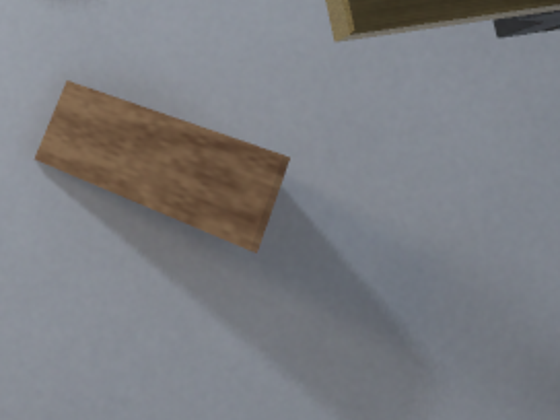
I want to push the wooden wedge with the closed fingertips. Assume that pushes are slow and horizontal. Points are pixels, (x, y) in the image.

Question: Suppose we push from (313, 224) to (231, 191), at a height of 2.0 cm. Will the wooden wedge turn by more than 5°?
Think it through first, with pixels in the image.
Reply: In the image, it goes mostly left.
The center of mass is at (179, 170).
The push's line passes through the center of mass.
Pushing left, through the center of mass, slides it with almost no turn.
Answer: No
